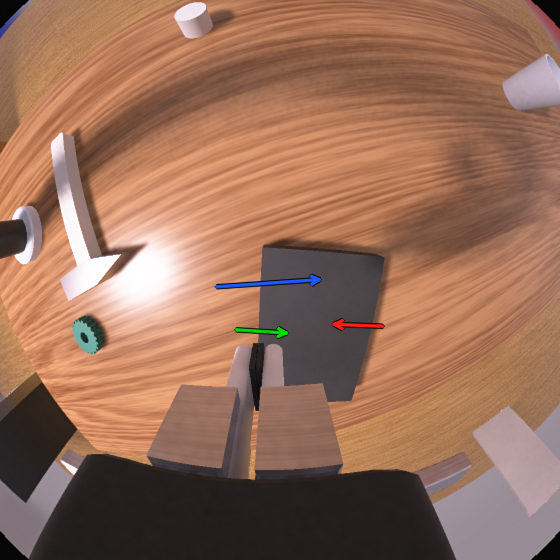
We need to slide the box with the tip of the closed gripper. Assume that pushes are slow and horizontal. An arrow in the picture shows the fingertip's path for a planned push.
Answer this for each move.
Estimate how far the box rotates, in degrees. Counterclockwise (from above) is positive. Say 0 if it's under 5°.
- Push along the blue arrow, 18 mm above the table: -28
